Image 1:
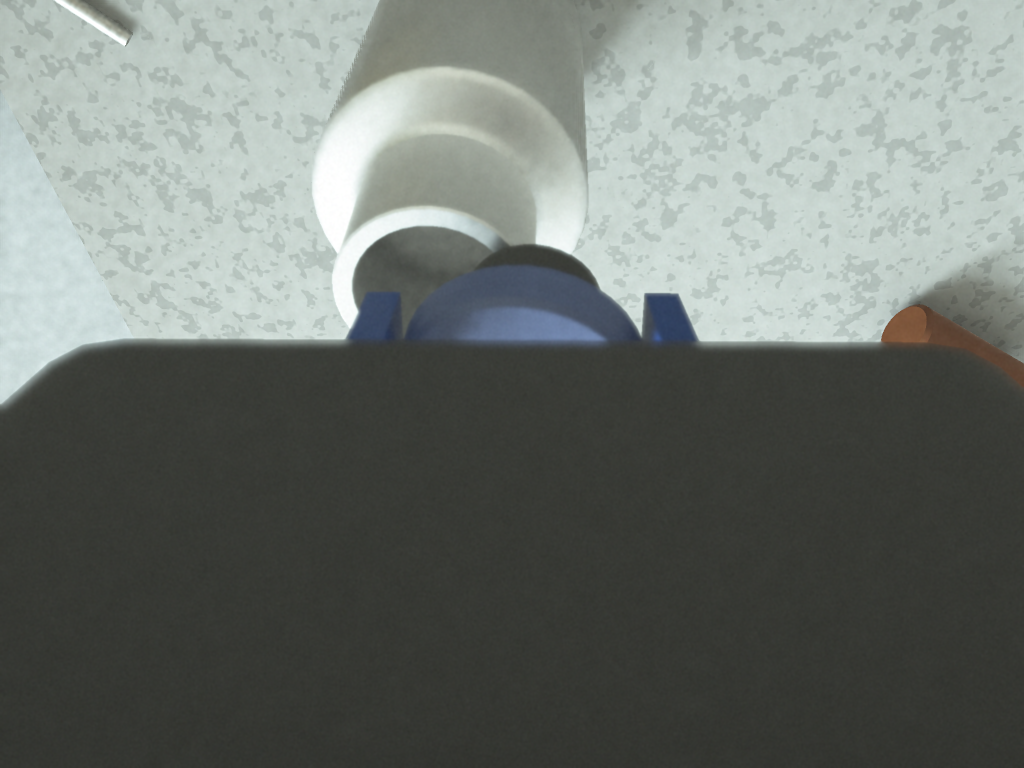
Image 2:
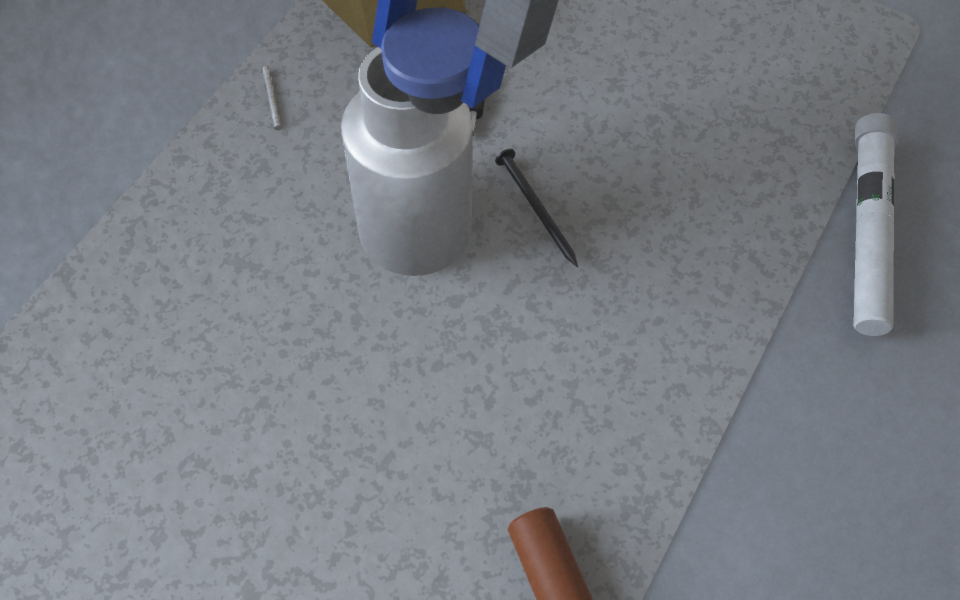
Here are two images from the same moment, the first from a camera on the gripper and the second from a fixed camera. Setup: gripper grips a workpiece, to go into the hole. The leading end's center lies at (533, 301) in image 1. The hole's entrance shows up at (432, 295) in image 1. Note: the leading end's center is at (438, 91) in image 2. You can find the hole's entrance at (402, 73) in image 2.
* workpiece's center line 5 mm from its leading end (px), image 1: (530, 321)
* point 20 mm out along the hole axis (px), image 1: (418, 376)
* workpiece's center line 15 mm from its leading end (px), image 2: (435, 61)
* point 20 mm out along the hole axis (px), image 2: (399, 35)
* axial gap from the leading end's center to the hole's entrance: 1.9 mm
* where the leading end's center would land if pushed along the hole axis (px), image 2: (438, 94)
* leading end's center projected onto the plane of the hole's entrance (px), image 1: (533, 294)
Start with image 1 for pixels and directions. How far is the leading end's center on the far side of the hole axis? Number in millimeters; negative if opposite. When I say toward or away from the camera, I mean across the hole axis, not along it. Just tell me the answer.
-2.5
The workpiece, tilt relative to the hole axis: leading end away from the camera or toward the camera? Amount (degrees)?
0°
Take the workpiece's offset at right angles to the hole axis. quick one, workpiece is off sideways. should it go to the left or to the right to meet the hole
to the left
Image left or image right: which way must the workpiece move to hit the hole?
Image left
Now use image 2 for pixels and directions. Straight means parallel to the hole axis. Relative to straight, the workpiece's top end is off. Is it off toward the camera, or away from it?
away
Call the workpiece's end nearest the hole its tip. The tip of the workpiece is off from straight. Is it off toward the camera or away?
toward
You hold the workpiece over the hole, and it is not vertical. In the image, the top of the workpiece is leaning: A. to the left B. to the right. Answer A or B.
A
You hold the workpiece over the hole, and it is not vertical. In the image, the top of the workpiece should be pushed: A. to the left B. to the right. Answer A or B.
B
